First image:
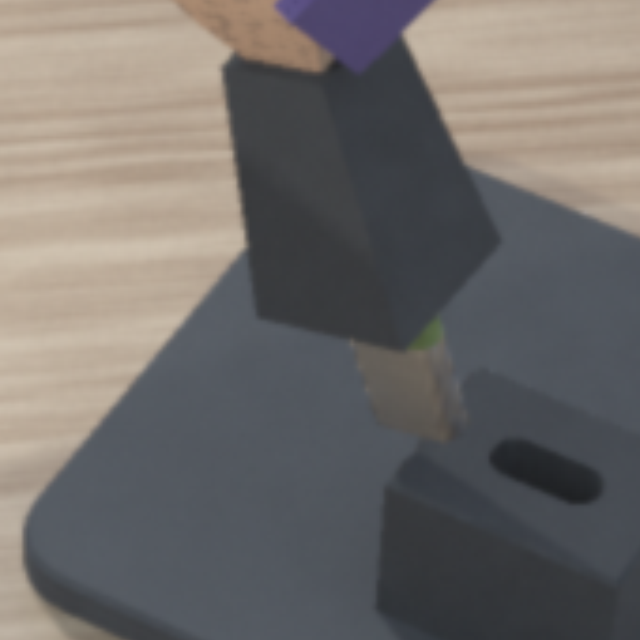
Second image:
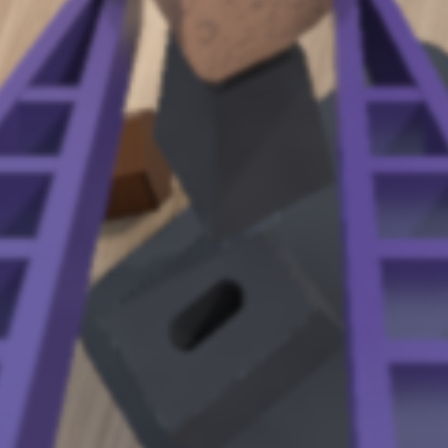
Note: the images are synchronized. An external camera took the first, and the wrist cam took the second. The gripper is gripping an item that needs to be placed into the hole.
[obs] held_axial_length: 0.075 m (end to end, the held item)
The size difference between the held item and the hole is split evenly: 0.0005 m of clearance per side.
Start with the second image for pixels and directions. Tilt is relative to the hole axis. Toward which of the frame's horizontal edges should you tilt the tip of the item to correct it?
Toward the top edge
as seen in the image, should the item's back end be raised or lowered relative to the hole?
it should be lowered.
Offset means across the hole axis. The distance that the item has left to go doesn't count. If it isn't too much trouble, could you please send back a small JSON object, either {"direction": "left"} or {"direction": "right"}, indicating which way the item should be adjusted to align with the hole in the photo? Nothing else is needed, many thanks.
{"direction": "left"}
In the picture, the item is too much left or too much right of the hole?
Too much right
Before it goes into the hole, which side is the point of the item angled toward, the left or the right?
It's angled toward the left.
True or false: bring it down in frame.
True
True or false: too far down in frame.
False
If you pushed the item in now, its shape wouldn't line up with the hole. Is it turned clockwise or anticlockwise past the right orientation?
It's turned clockwise past it.
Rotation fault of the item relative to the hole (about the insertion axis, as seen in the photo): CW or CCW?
CW
